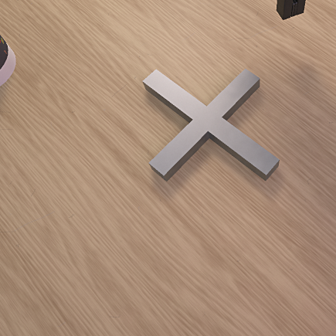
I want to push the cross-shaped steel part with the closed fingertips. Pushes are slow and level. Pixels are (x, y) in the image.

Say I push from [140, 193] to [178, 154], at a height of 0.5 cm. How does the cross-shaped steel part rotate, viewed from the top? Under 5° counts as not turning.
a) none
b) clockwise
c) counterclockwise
a
